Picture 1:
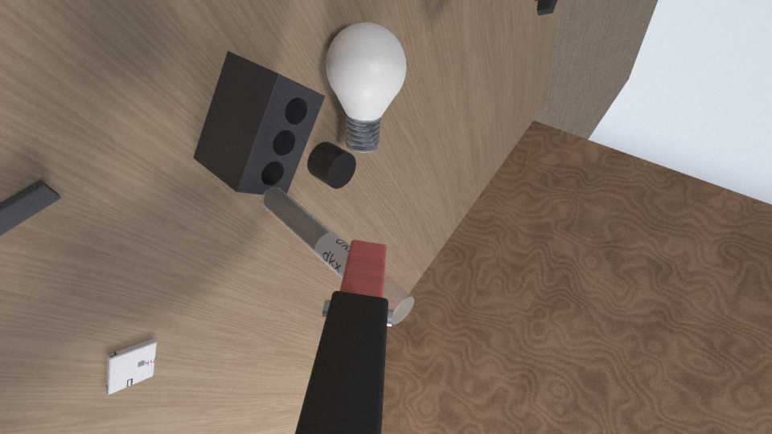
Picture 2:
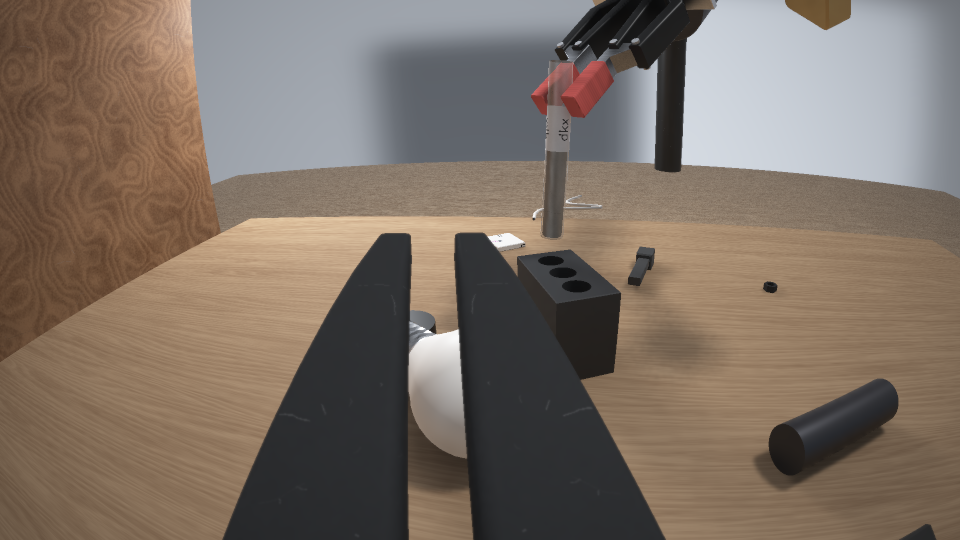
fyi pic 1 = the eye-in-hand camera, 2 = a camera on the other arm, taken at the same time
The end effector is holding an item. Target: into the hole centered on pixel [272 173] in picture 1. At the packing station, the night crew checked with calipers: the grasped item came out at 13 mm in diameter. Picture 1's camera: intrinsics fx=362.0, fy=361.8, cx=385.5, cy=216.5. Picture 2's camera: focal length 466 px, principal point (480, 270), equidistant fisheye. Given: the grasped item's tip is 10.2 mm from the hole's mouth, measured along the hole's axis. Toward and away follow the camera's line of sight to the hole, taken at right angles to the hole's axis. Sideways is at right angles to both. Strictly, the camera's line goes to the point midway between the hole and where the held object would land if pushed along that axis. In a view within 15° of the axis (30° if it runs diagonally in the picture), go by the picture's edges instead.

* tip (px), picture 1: (271, 197)
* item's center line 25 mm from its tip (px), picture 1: (297, 219)
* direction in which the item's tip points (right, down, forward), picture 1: [-0.69, -0.47, 0.55]
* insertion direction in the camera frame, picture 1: [-0.74, -0.46, 0.48]
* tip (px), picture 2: (551, 236)
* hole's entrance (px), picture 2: (551, 260)
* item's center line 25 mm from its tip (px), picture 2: (554, 193)
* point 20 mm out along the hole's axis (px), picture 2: (550, 226)
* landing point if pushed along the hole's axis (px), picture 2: (551, 253)
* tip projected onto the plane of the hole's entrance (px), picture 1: (260, 189)
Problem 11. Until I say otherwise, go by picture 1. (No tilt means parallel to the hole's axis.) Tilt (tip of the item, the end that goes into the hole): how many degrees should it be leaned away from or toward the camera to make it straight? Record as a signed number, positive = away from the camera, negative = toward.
-4°
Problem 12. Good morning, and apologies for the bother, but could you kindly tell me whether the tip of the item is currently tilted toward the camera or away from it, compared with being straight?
Away
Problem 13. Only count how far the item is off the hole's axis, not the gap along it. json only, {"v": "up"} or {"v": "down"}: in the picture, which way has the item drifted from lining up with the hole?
{"v": "down"}
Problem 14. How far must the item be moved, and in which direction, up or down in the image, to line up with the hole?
11 mm up
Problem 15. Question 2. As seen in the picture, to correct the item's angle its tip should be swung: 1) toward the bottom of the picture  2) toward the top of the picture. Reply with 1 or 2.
1
